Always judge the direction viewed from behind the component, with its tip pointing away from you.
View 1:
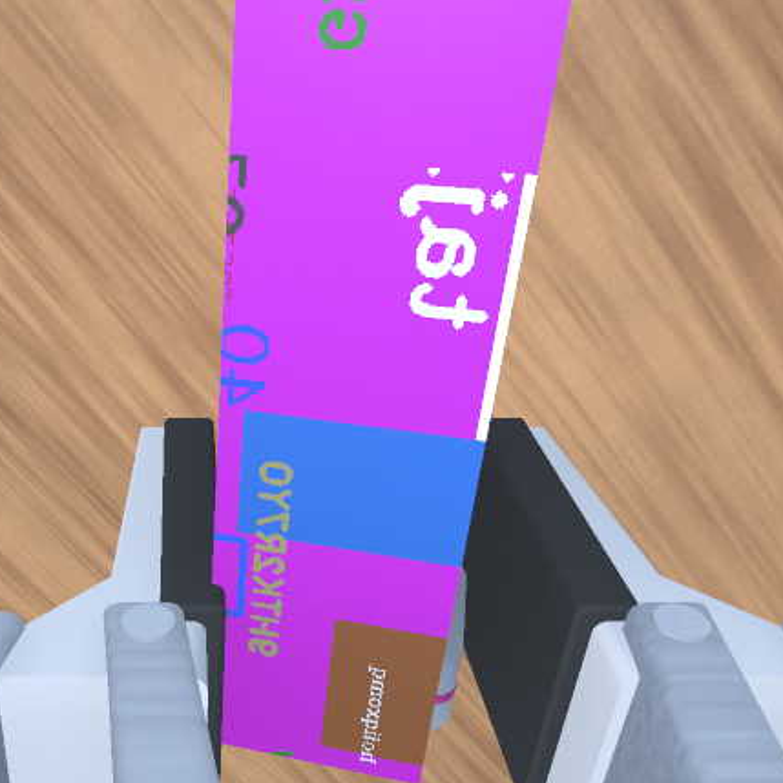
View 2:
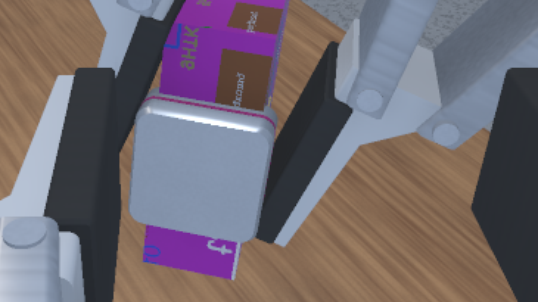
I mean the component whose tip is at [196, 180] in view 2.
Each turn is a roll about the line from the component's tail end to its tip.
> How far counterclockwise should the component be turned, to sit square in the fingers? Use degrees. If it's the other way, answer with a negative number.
16
